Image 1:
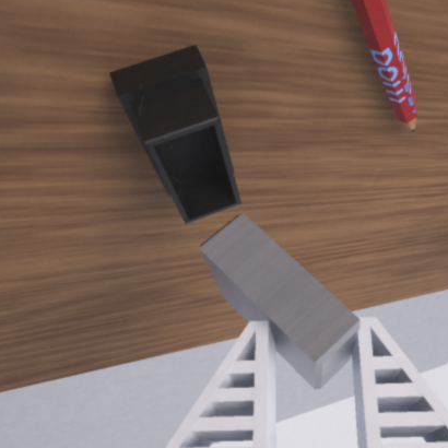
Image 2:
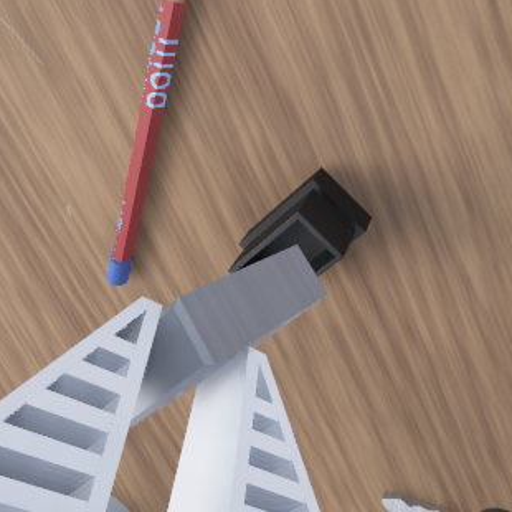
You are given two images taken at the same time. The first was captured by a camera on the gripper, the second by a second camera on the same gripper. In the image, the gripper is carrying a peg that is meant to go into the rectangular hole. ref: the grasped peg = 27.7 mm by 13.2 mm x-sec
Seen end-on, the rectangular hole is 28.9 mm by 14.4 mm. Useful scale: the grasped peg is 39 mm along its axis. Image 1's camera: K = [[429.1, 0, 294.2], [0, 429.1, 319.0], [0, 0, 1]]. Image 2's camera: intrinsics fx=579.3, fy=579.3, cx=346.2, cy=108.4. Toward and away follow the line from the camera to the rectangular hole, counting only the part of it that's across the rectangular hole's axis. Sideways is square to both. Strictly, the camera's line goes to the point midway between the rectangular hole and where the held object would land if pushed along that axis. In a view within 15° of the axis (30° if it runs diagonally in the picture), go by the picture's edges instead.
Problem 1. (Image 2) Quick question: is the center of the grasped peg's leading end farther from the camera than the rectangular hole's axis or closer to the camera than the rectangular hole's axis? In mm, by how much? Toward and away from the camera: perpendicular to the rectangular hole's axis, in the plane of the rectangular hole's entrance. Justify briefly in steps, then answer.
Image 2: leading end at (277, 296), rectangular hole at (283, 265)
Image 1: leading end at (229, 256), rectangular hole at (200, 178)
Let g be the gap along the axis, d the offset away from image 2's camera, and s the offset to the right in image 2
s ≈ 2.9 mm
In image 2 it looks 6.8 mm out along the axis: 0.66 g + 0.75 d - 0.01 s = 6.8
In image 1 it looks 20.2 mm out along the axis: 0.75 g - 0.64 d + 0.18 s = 20.2
Solving: g = 19.4 mm, d = -8.0 mm
Answer: 8.0 mm closer
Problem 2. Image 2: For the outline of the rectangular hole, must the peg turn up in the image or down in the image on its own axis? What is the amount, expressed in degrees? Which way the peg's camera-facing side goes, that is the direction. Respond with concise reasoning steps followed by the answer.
Across its leading end, its midline runs from (265, 276) to (289, 316)
Matched to the rectangular hole, that would run from (265, 276) to (289, 316)
So it's rolled about 0°
Answer: 0°
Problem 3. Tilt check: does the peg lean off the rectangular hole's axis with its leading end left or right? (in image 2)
right
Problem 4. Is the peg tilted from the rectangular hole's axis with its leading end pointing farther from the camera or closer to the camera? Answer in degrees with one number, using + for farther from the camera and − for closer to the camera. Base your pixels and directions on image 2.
7
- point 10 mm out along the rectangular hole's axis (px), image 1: (212, 208)
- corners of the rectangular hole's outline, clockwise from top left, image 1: (153, 146), (214, 124), (236, 202), (189, 220)
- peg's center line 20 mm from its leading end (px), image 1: (281, 307)
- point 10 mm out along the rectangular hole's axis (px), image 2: (269, 287)
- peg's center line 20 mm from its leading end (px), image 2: (221, 327)
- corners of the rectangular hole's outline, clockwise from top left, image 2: (233, 272), (297, 219), (335, 257), (269, 307)
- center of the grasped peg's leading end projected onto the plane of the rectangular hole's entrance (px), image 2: (303, 250)
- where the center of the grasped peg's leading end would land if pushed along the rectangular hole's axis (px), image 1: (206, 199)
